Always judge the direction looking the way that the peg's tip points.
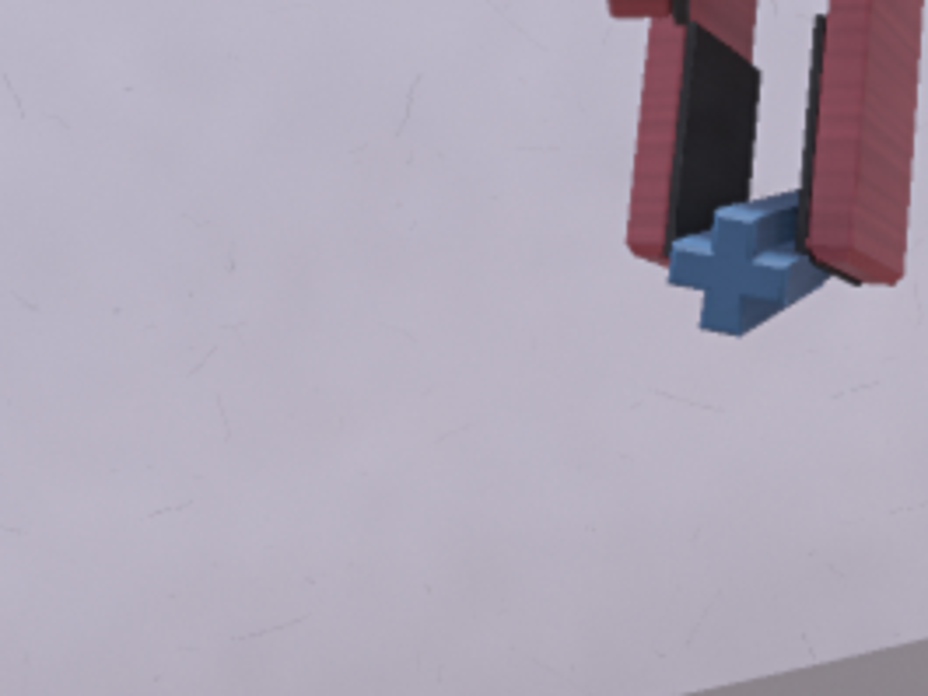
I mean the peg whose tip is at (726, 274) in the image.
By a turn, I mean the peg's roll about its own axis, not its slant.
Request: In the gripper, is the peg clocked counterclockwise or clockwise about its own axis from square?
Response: Counterclockwise

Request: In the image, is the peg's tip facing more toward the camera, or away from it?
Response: Toward

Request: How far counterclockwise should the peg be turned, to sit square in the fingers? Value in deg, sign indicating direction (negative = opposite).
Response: -10
